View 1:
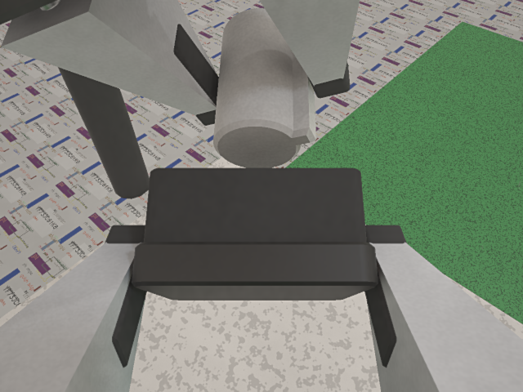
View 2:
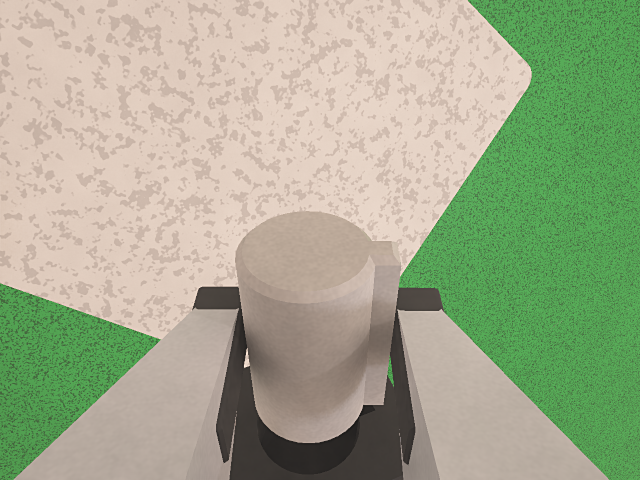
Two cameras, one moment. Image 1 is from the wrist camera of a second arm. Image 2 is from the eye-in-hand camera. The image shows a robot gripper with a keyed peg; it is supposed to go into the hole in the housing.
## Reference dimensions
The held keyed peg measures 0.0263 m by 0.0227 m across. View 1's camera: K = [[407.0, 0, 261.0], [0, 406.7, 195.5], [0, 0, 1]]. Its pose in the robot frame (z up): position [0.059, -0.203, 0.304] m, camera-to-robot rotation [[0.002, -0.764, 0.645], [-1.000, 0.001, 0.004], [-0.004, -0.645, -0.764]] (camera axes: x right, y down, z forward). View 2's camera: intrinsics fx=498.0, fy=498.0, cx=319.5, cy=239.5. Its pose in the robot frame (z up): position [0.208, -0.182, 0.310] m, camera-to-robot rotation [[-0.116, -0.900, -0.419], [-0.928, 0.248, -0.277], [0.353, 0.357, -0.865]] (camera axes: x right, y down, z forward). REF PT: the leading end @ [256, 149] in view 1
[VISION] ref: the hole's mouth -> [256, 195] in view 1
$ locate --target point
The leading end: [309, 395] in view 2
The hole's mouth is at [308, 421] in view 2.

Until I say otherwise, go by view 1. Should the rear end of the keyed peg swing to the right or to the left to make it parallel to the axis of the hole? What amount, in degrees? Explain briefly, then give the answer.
Leading end at [256, 149]
30 mm back along its center line: [259, 61]
If it were straight, that would be at [257, 51]
The difference has a component of 2.7 px to the right
At about 3.51 px/mm, that's 2.7 / 3.51 = 0.8 mm
Its rear end leans asin(0.8 / 30) = 2° that way, so its leading end points to the left
Final answer: left, 2°

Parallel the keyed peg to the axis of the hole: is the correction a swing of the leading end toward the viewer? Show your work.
Leading end at [256, 149]
30 mm back along its center line: [259, 61]
If it were straight, that would be at [257, 51]
The difference has a component of 8.6 px away from the viewer
At about 2.24 px/mm, that's 8.6 / 2.24 = 3.8 mm
Its rear end leans asin(3.8 / 30) = 7° that way, so its leading end points toward the viewer
Final answer: no

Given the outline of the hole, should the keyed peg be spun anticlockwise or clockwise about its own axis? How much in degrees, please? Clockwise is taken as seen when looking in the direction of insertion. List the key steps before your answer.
Across its leading end, its midline runs from [216, 157] to [301, 140]
Matched to the hole, that would run from [210, 148] to [303, 150]
So it's rolled about 23° clockwise
Final answer: anticlockwise, 23°

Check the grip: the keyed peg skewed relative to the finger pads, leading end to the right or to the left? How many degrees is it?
0°
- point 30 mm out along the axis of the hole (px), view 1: [256, 90]
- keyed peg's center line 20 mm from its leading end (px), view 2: [307, 330]
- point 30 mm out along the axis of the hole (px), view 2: [309, 348]
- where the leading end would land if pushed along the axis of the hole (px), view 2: [309, 421]
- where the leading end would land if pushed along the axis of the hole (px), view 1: [256, 195]

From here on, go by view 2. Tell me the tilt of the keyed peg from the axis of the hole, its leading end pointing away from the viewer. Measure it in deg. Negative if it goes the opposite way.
-7

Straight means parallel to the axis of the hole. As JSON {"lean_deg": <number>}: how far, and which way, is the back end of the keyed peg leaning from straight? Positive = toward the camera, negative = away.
{"lean_deg": -7}
